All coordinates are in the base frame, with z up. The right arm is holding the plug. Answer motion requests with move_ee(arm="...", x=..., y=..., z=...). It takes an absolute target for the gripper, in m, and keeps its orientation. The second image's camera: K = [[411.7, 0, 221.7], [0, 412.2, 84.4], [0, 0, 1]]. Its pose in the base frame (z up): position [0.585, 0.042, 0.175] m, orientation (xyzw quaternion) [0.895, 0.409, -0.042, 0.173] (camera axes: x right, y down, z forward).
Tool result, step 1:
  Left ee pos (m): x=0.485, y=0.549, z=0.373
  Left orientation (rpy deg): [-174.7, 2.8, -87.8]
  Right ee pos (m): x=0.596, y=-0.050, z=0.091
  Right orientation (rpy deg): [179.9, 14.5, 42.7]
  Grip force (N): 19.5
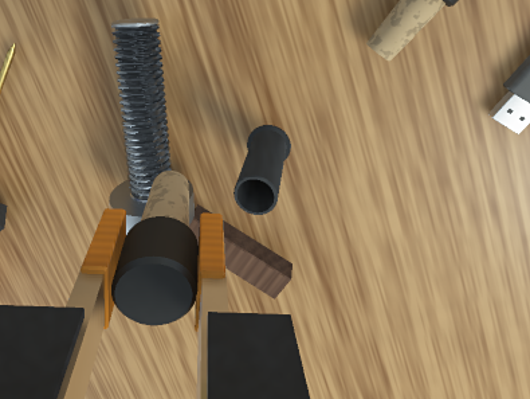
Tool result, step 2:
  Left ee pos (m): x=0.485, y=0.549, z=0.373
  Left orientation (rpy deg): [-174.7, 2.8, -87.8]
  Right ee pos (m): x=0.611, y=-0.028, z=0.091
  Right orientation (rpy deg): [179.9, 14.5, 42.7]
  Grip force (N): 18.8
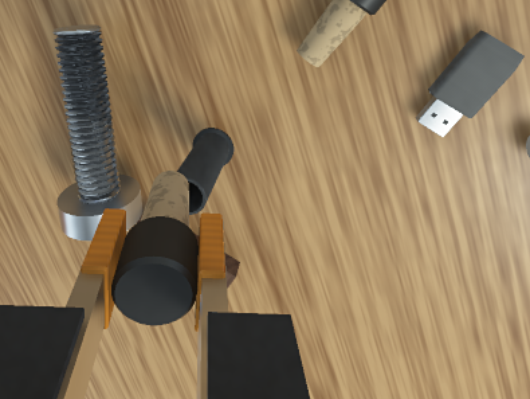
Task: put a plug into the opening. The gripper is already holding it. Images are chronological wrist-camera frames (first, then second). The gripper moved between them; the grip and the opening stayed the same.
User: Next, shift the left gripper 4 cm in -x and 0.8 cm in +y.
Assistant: move_ee(arm="left", x=0.445, y=0.557, z=0.373)
